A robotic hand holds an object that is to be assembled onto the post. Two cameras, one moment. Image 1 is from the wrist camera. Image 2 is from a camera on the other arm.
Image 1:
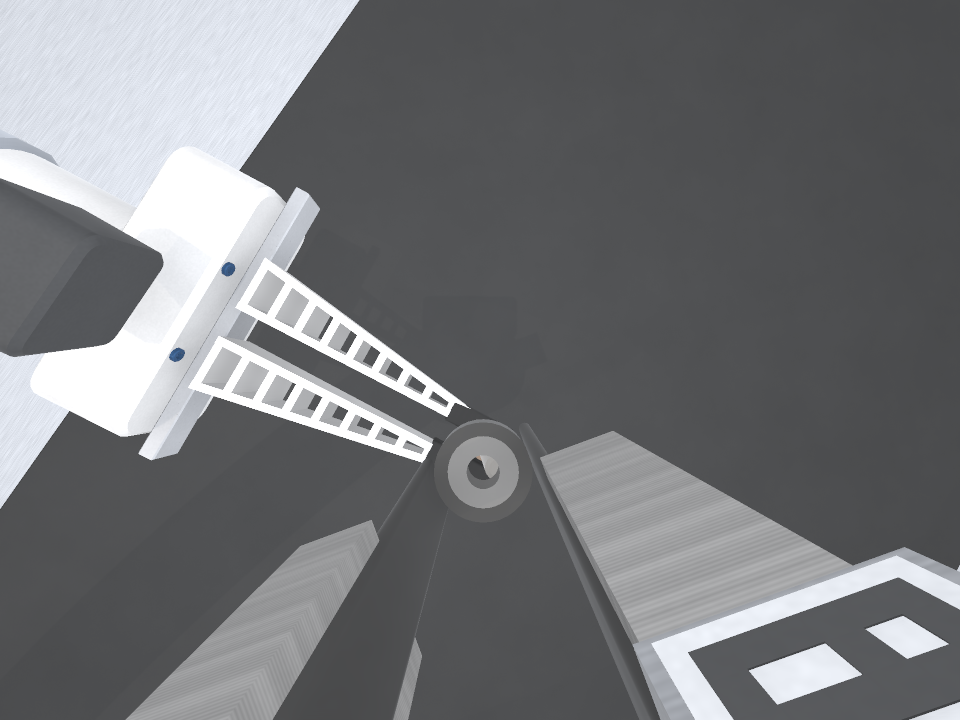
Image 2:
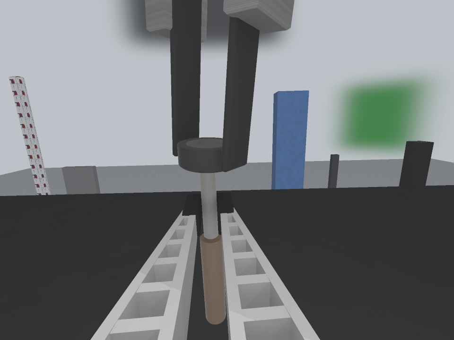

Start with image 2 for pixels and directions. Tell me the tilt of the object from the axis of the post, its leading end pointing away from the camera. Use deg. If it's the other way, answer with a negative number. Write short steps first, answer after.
If it were straight, the object would be seen about 75° from end-on
It's seen about 72° from end-on
Its rear end leans 75 - 72 = 3° nearer to the camera, so its leading end points further from the camera
Answer: 3

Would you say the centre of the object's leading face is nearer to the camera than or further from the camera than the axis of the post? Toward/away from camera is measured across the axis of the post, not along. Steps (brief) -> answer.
Image 2: leading end at [208, 163], post at [207, 164]
Image 1: leading end at [483, 464], post at [498, 468]
Let g be the gap along the axis, d the offset away from image 2's camera, and s the offset to the right in image 2
s ≈ 0.6 mm
In image 2 it looks 0.7 mm out along the axis: 0.97 g + 0.26 d = 0.7
In image 1 it looks -3.3 mm out along the axis: 0.23 g + 0.77 d + 0.6 s = -3.3
Solving: g = 2.2 mm, d = -5.4 mm
Answer: nearer

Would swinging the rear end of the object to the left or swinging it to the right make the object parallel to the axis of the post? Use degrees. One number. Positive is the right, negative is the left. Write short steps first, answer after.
Leading end at [208, 163]
10 mm back along its center line: [207, 144]
If it were straight, that would be at [207, 144]
The difference has a component of 0.7 px to the right
At about 1.98 px/mm, that's 0.7 / 1.98 = 0.4 mm
Its rear end leans asin(0.4 / 10) = 2° that way, so its leading end points to the left
Answer: -2
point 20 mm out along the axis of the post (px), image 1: [505, 483]
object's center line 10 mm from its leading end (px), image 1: [483, 471]
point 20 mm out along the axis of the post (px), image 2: [204, 128]
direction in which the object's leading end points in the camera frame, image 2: [-0.01, 0.94, 0.34]
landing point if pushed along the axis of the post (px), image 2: [208, 167]
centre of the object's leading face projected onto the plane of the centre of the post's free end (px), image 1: [482, 463]
